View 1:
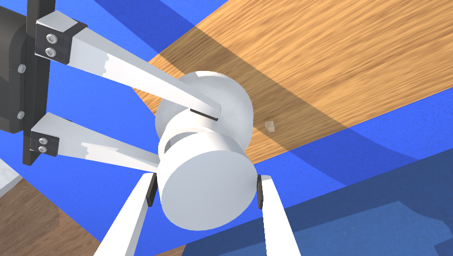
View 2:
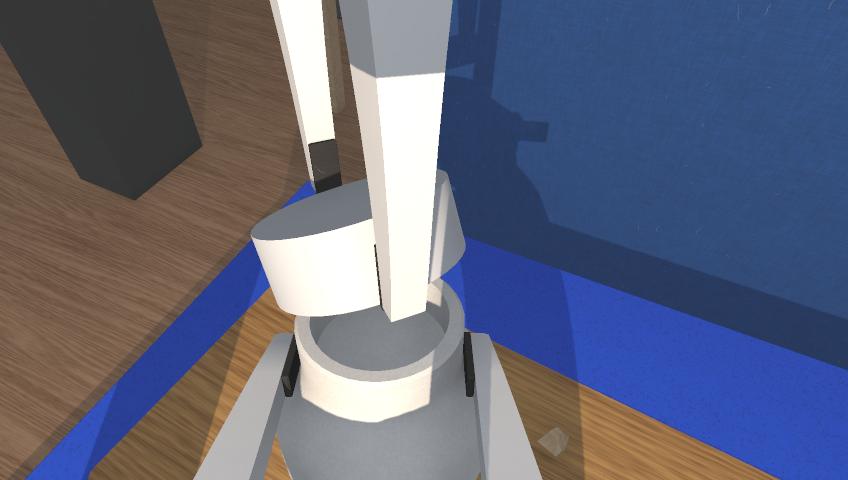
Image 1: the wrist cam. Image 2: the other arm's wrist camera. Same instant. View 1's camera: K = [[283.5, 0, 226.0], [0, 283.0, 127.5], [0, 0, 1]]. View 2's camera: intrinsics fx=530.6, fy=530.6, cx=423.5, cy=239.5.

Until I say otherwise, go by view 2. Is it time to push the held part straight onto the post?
No. Tilt the held part's rear end 13 deg right and 22 deg towards the camera, pivoting on its leading end. Shift the held part 1.5 mm right and 7.2 mm towards the camera. Then push it straight on.
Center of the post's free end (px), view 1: (194, 157)
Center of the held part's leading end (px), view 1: (202, 171)
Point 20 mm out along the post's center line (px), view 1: (188, 178)
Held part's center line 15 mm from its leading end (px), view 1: (209, 186)
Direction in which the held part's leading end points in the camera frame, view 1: [-0.32, -0.45, 0.83]
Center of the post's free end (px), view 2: (380, 314)
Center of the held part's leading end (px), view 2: (371, 268)
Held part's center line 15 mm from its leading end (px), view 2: (356, 220)
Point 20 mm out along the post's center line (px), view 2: (376, 263)
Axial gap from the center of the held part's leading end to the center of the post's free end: 12.0 mm
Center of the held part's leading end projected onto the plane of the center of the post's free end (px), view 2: (373, 297)
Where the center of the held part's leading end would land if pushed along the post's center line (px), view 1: (205, 158)
